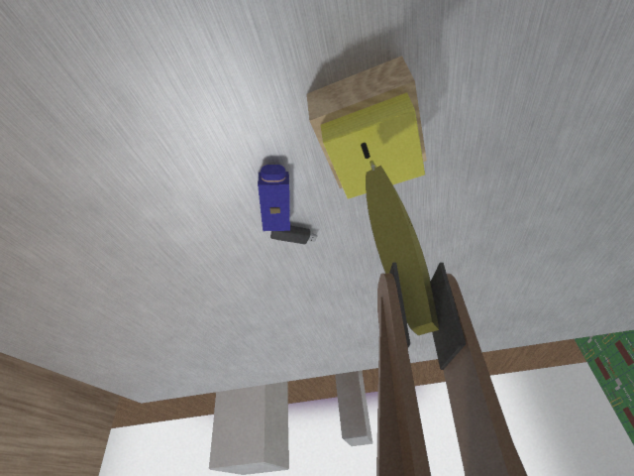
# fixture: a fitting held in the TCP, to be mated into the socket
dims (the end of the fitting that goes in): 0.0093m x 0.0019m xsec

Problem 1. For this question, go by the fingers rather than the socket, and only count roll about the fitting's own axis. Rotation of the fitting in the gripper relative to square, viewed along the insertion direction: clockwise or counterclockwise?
Counterclockwise

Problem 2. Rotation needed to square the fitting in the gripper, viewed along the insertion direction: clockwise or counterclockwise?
Clockwise

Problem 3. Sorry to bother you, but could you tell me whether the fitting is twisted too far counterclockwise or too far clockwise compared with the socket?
Counterclockwise

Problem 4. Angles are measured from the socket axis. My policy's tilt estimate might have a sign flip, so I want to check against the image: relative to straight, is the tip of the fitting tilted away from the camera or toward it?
The tip is tilted toward the camera.

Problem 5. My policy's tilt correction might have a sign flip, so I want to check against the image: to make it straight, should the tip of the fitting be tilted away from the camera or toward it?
The tip should be tilted away from the camera.

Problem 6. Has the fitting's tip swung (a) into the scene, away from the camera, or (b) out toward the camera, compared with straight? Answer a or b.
b

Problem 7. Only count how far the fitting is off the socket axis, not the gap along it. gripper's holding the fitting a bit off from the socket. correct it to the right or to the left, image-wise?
to the left
